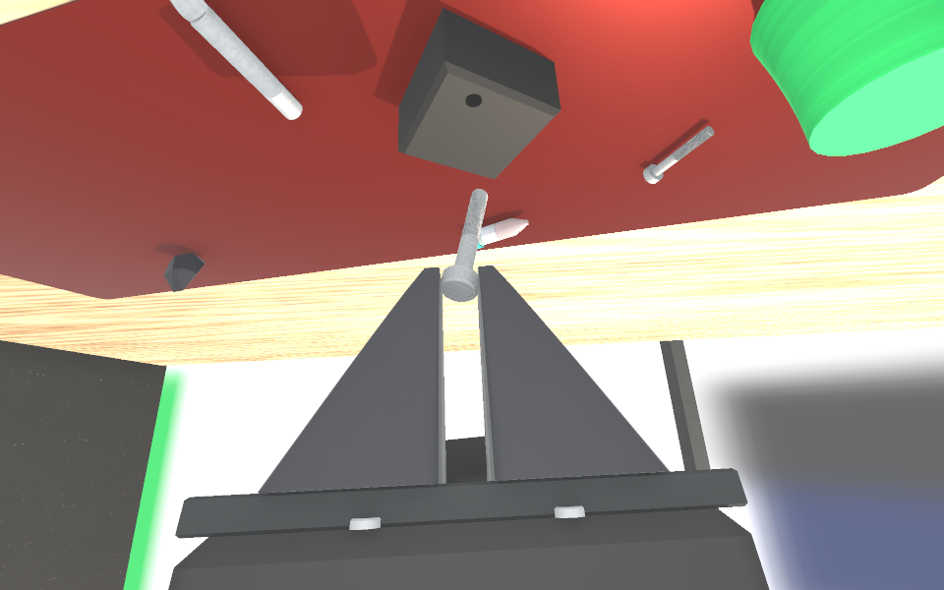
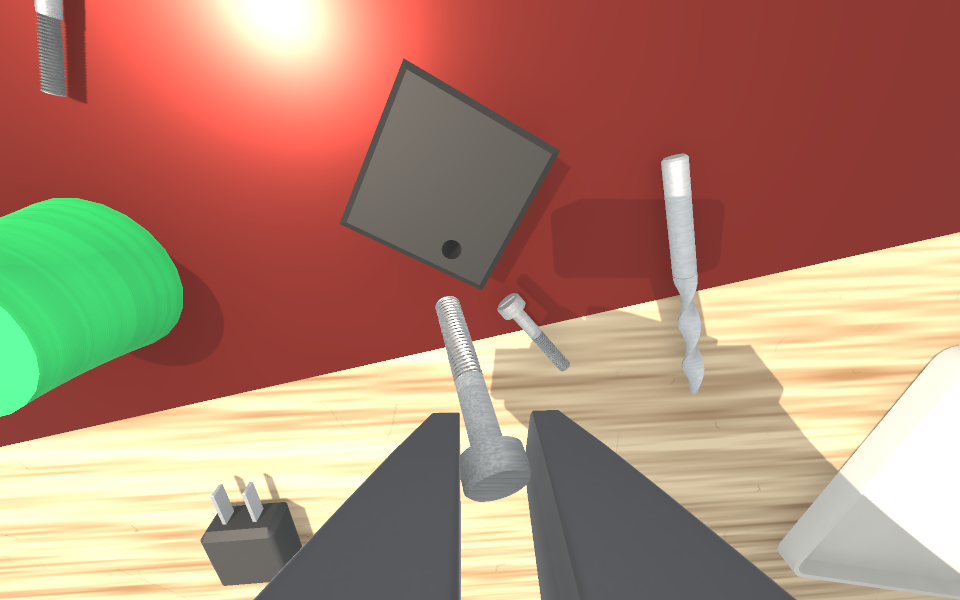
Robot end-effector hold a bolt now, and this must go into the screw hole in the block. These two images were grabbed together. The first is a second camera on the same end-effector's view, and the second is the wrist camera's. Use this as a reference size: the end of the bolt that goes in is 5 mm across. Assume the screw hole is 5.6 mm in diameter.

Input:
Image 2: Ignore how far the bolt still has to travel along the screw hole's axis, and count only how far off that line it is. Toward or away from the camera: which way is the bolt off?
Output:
Away from the camera
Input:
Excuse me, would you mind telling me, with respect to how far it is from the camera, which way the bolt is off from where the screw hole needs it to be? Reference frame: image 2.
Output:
Too far from the camera
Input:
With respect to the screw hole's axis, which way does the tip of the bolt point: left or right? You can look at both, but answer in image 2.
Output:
Left
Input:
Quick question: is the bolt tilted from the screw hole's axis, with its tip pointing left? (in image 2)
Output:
Yes
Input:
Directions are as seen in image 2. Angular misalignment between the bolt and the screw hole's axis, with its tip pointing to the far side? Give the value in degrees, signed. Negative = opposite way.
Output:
-17
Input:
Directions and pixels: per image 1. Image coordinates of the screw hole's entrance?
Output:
(473, 100)
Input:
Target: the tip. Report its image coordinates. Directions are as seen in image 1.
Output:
(479, 195)
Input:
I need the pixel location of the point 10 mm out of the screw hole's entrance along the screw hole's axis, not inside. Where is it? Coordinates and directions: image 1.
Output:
(475, 125)
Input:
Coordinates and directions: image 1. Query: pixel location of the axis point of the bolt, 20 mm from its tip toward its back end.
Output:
(468, 243)
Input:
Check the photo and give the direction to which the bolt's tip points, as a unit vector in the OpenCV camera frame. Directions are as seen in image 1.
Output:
[0.16, -0.80, 0.58]
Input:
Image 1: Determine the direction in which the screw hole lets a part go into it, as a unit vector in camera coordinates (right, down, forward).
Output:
[-0.05, -0.95, 0.30]
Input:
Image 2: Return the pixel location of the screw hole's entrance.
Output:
(451, 249)
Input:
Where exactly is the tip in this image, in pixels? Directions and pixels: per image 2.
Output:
(447, 304)
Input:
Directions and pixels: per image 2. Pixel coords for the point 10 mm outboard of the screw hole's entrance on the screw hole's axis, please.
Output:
(450, 260)
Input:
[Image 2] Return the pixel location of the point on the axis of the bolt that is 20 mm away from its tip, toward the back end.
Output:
(470, 386)
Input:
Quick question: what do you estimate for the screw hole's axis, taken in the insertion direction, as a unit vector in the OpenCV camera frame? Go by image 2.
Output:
[-0.05, -0.39, 0.92]
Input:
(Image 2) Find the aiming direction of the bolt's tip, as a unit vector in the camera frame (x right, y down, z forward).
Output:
[-0.25, -0.65, 0.72]
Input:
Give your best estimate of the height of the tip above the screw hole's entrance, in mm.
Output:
36.2
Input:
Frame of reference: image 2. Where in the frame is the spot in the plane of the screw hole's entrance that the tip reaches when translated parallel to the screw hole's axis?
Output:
(451, 253)
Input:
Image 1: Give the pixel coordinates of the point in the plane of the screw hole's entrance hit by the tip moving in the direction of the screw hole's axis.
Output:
(474, 98)
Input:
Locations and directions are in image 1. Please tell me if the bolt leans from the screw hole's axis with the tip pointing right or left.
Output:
Right
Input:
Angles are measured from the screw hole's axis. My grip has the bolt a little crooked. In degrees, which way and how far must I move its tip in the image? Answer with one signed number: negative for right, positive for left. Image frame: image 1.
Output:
11°
